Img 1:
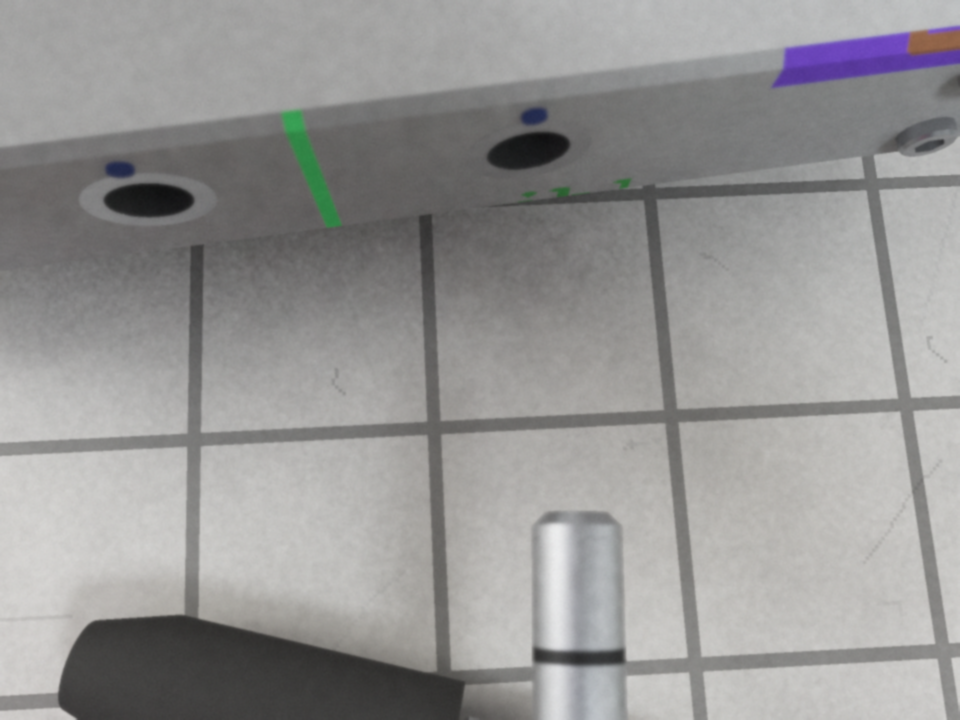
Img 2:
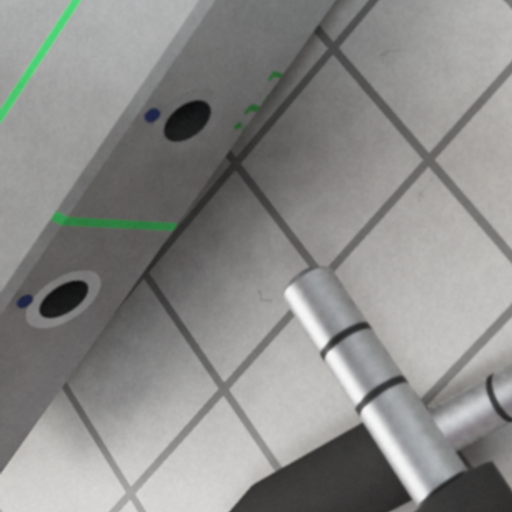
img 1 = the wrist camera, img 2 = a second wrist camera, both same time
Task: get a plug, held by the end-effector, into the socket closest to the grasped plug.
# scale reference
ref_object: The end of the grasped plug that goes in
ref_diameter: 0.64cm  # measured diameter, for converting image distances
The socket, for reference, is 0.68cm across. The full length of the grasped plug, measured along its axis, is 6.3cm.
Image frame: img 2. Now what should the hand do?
Swing the plug's tail end 8.1° to the right and 3.4° toward the viewer, pivoting on its tip. Move the plug 2.4 mm to the right and 2.0 mm away from the viewer. Then push it straight in.
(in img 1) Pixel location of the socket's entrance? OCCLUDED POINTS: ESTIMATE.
(528, 150)
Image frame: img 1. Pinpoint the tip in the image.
(576, 512)
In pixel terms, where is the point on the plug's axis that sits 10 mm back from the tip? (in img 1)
(578, 661)
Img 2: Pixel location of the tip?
(304, 278)
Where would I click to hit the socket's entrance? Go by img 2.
(187, 121)
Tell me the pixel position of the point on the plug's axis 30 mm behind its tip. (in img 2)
(448, 496)
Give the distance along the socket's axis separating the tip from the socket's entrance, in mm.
28.9 mm
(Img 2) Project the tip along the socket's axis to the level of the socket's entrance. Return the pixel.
(165, 126)
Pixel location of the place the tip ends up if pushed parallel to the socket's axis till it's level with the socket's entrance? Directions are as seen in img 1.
(514, 136)
